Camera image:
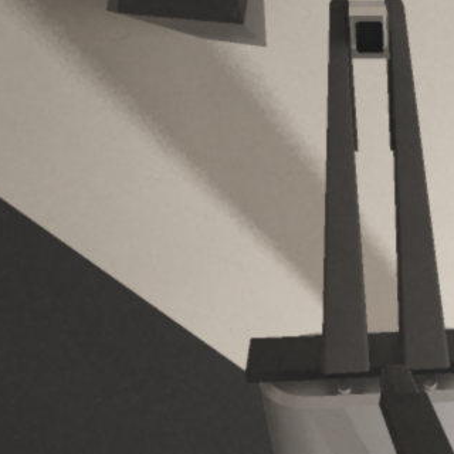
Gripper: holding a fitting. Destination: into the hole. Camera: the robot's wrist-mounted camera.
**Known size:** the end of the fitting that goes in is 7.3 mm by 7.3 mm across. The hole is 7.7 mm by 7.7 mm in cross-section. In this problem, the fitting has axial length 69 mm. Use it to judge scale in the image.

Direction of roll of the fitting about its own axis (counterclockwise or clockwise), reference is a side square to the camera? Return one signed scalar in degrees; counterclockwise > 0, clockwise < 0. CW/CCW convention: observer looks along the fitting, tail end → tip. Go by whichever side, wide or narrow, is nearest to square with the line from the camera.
-27

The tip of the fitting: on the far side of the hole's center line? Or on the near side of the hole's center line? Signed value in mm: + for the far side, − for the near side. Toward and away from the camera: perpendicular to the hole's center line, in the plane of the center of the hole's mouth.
+69.3

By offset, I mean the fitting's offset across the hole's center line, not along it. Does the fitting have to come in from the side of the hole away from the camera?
Yes

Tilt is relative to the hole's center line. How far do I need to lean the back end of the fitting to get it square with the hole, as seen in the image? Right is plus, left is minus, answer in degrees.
-9°

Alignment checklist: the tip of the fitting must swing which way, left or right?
right

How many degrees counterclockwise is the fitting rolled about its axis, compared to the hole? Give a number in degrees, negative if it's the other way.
-10

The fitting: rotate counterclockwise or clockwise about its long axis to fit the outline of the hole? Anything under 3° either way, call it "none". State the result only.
Counterclockwise
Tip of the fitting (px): (392, 373)
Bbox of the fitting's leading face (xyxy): [381, 364, 403, 381]

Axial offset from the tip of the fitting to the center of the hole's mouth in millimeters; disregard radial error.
Hard to tell from nearly end-on: about 44 to 68 mm. A look from the side would help.
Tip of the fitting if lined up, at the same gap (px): (378, 102)
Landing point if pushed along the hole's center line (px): (382, 269)
